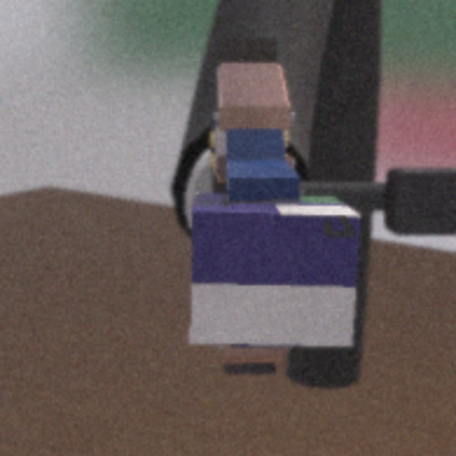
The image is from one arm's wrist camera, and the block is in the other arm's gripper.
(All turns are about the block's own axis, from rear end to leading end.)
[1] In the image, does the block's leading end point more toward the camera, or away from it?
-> toward

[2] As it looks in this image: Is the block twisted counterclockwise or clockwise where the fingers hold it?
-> clockwise
